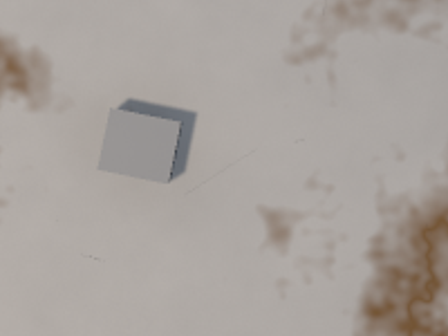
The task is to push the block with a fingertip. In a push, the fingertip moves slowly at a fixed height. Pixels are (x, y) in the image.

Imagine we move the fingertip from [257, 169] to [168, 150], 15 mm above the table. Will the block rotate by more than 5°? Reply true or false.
false
